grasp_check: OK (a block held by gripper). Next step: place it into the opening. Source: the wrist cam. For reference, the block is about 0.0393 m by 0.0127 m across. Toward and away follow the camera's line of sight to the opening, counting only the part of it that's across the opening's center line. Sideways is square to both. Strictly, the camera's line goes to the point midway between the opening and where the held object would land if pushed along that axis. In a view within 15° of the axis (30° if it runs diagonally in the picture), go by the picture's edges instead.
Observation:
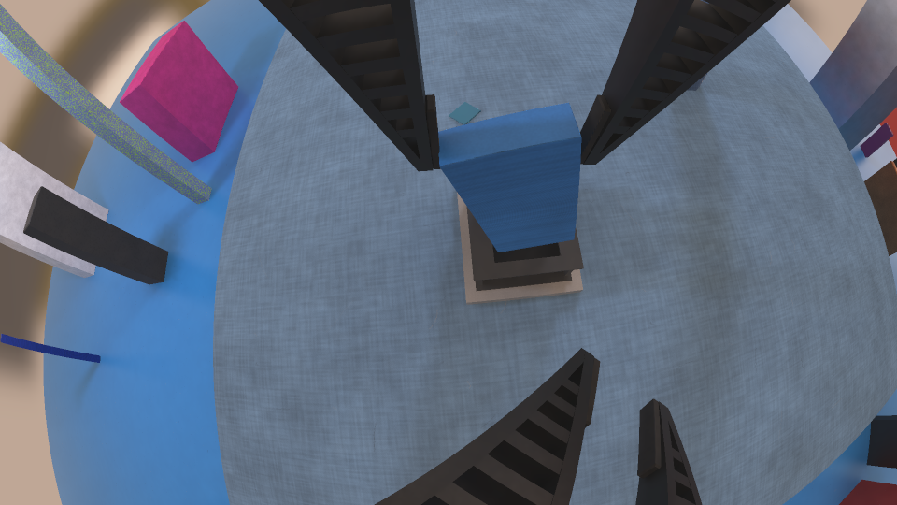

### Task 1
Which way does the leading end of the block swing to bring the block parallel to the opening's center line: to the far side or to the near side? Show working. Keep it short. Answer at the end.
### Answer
Leading end at (534, 234)
50 mm back along its center line: (522, 190)
If it were straight, that would be at (549, 185)
The difference has a component of 10.8 px to the near side
At about 2.31 px/mm, that's 10.8 / 2.31 = 4.7 mm
Its rear end leans asin(4.7 / 50) = 5° that way, so its leading end points to the far side
So: Near side
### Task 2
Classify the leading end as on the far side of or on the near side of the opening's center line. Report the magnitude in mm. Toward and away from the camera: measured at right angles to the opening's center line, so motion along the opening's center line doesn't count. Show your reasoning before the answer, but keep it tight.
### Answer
Leading end at (534, 234), opening at (526, 248)
Gap along the axis ≈ 32.8 mm
Pushed straight in, it lands at (527, 254)
Its miss has a component of 5.7 px to the near side
Scale that way ≈ 1.55 px/mm
Offset = 5.7 / 1.55 = 3.7 mm
So: Near side, 3.7 mm
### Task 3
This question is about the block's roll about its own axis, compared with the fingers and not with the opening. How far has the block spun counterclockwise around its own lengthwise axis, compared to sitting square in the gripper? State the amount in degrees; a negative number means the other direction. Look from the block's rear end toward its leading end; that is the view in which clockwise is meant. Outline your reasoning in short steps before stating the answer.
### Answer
Across its leading end, its midline runs from (496, 241) to (571, 228)
Square in the fingers, that would run from (496, 241) to (571, 228)
So it's rolled about 0°
So: 0
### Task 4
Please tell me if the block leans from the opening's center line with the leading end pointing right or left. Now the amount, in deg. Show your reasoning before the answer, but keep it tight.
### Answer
Leading end at (534, 234)
50 mm back along its center line: (522, 190)
If it were straight, that would be at (549, 185)
The difference has a component of 24.2 px left
At about 2.69 px/mm, that's 24.2 / 2.69 = 9.0 mm
Its rear end leans asin(9.0 / 50) = 10° that way, so its leading end points right
So: Right, 10°
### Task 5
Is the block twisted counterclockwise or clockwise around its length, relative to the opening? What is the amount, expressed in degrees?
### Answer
0°
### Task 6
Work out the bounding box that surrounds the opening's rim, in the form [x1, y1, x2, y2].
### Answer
[492, 233, 560, 262]
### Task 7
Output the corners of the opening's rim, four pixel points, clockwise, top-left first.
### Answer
(492, 240), (556, 233), (560, 255), (494, 262)
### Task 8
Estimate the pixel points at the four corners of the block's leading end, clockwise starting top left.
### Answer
(495, 229), (569, 216), (574, 239), (498, 252)
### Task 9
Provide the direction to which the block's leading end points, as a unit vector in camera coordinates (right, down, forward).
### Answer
[0.32, 0.27, 0.91]
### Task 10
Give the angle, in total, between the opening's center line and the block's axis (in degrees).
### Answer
12°
